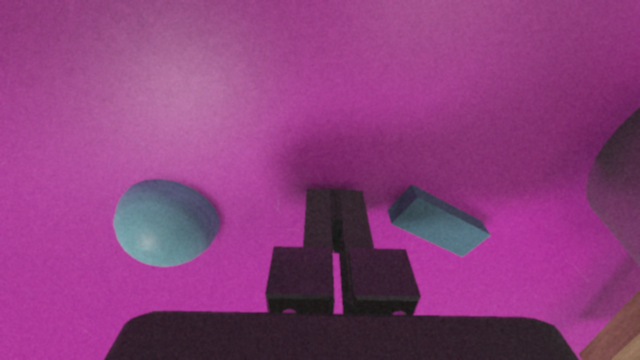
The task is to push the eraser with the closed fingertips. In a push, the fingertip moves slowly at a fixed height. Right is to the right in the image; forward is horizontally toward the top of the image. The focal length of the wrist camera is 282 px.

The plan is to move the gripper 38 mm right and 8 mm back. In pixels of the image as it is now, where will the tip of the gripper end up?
(400, 217)

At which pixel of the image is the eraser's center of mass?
(438, 222)

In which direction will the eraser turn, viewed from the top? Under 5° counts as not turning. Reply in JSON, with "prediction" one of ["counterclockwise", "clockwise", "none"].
{"prediction": "none"}

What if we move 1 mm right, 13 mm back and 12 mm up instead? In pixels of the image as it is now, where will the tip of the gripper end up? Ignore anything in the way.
(335, 238)
